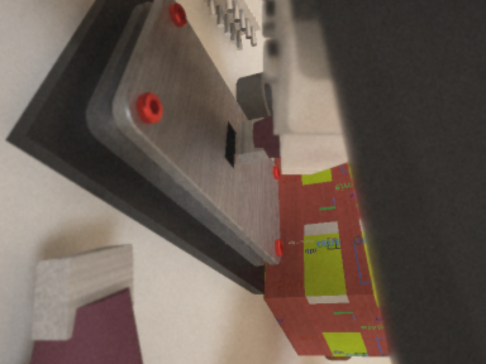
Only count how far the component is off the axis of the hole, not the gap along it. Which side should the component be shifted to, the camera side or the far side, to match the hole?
The camera side, 3.8 mm.
